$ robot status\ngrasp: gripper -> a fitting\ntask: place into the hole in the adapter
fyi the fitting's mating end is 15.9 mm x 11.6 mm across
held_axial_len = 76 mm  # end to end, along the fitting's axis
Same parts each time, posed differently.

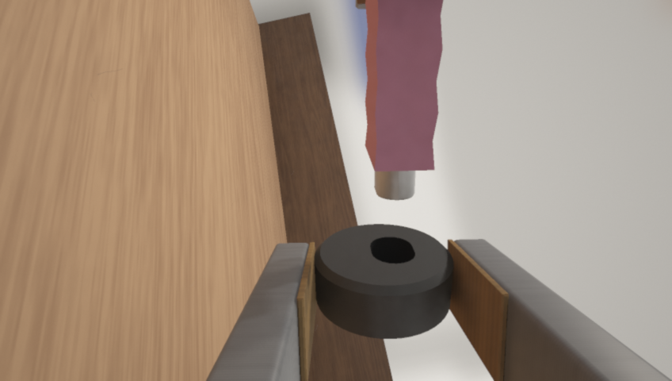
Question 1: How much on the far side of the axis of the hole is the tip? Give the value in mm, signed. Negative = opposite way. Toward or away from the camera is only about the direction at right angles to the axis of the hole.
0
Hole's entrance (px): [392, 249]

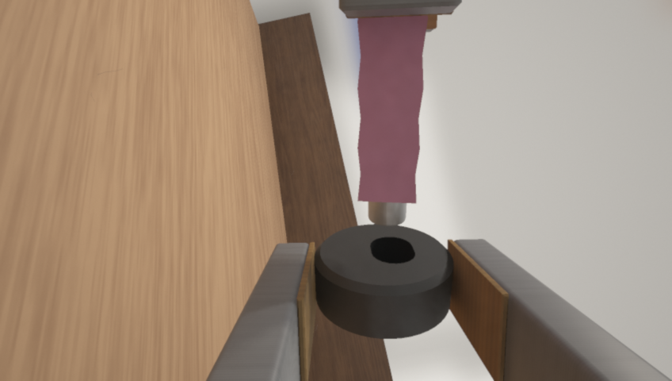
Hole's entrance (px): [392, 249]

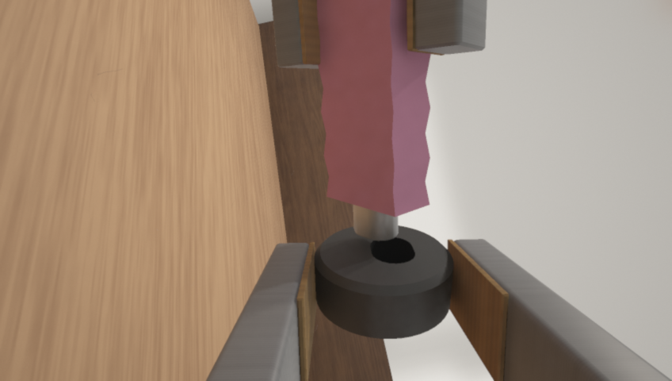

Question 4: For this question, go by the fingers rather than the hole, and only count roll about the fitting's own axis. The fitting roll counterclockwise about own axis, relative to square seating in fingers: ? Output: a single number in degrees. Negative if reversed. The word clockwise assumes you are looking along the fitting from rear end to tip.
-16

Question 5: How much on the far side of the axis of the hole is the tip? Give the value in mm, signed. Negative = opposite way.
4
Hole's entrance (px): [392, 249]

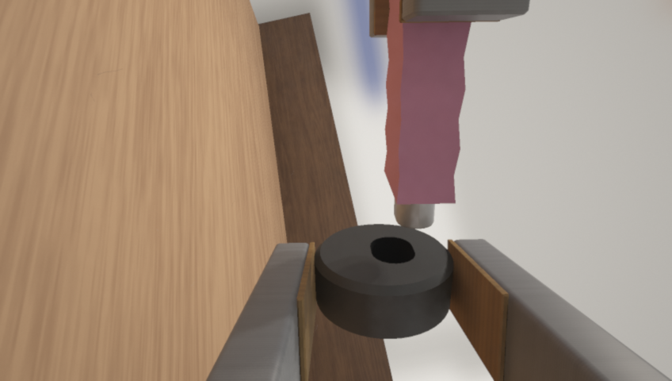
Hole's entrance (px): [392, 249]

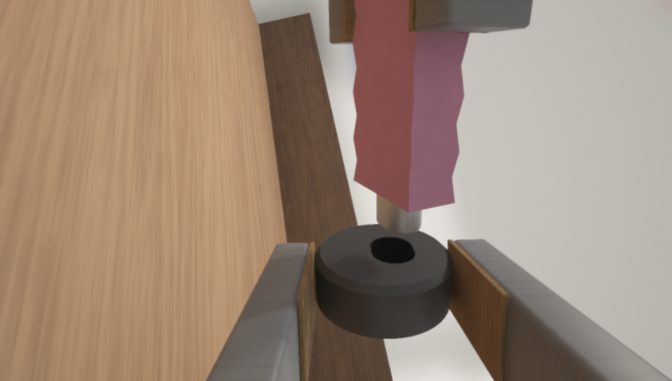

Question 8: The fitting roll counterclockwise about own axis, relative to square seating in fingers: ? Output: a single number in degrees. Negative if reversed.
0

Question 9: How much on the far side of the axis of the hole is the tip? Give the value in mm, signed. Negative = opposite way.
1
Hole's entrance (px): [392, 249]

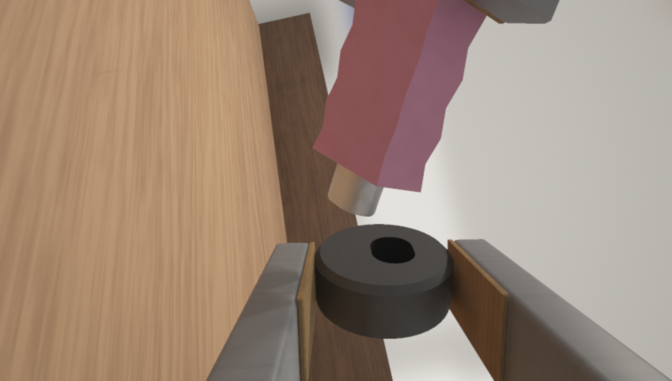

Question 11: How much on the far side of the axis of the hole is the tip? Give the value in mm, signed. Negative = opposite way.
-10
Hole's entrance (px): [392, 249]

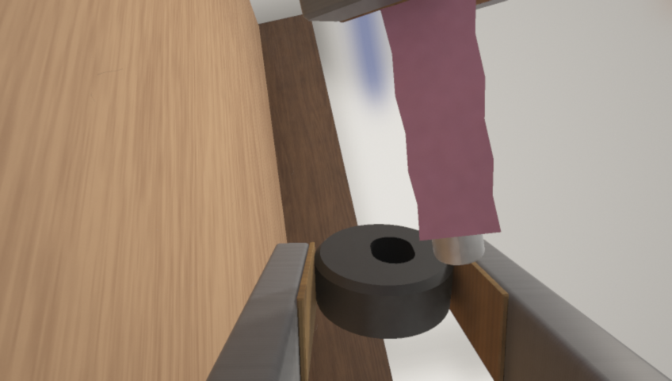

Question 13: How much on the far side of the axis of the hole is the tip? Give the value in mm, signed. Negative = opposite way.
-22
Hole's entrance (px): [392, 249]

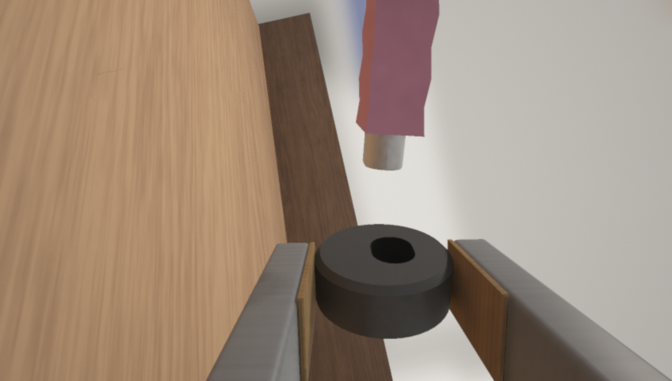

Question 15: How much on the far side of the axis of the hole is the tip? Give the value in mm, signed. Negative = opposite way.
2
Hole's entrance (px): [392, 249]
